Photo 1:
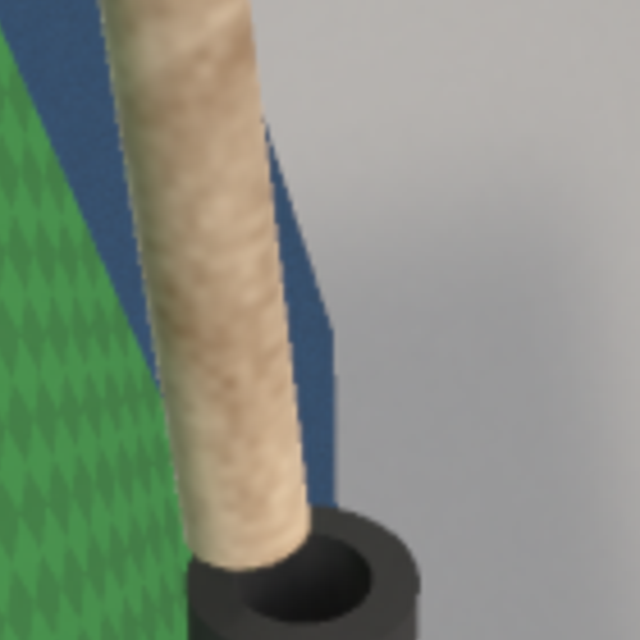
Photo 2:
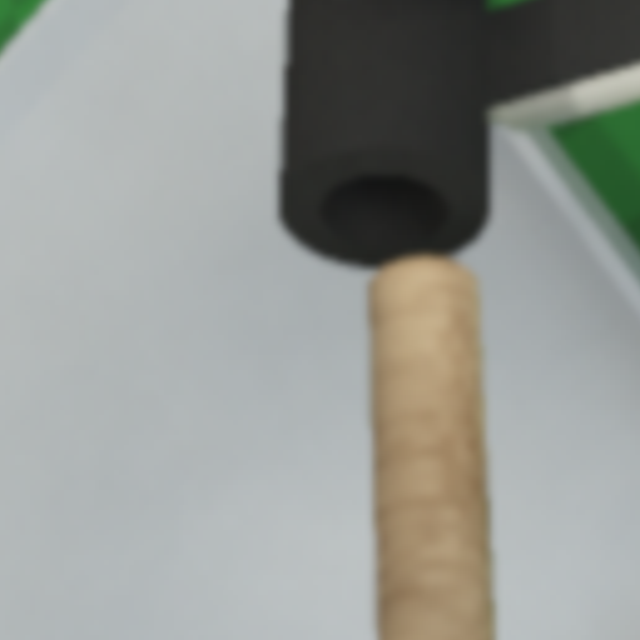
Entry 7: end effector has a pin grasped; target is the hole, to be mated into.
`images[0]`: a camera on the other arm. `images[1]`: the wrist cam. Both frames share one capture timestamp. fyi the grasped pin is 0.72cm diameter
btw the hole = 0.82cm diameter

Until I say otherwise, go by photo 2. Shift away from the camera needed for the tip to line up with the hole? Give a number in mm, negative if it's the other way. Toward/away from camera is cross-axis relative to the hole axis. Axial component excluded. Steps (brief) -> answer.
Photo 2: tip at [423, 278], hole at [384, 211]
Photo 1: tip at [247, 535], hole at [302, 576]
Let g be the gap along the axis, d the offset away from photo 2's camera, and s the offset to the right in photo 2
s ≈ 2.6 mm
In photo 2 it looks 4.2 mm out along the axis: 0.82 g + 0.57 d - 0.01 s = 4.2
In photo 1 it looks -3.1 mm across the axis (right is positive): -0.8 d - 0.59 s = -3.1
Solving: g = 3.8 mm, d = 2.0 mm
Final answer: -2.0
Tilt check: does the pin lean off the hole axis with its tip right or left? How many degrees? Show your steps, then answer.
Tip at [423, 278]
20 mm back along its center line: [433, 574]
If it were straight, that would be at [421, 563]
The difference has a component of 12.9 px right
At about 16.63 px/mm, that's 12.9 / 16.63 = 0.8 mm
Its tail end leans asin(0.8 / 20) = 2° that way, so its tip points left
Final answer: Left, 2 deg
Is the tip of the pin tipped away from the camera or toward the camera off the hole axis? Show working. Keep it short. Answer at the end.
If it were straight, the pin would be seen about 57° from end-on
It's seen about 62° from end-on
Its tail end leans 62 - 57 = 5° away from the camera, so its tip points toward the camera
Final answer: Toward
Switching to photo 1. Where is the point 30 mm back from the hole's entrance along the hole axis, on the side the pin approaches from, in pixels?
[303, 113]
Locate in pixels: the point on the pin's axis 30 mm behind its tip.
[180, 47]
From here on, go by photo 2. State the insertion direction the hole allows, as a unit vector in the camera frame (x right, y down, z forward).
[0.03, -0.89, 0.45]
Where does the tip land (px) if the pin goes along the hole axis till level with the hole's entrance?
[423, 229]
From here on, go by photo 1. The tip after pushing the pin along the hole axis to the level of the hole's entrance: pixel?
[248, 586]
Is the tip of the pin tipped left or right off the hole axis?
Right
